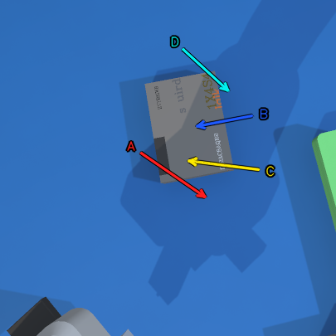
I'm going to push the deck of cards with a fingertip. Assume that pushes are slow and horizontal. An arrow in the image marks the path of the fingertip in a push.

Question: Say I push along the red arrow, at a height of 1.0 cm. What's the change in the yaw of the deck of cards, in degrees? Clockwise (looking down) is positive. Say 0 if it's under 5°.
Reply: -29

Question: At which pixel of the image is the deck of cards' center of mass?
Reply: (189, 127)

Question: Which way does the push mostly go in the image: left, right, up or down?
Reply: right

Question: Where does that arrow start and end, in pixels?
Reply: From (141, 153) to (204, 196)
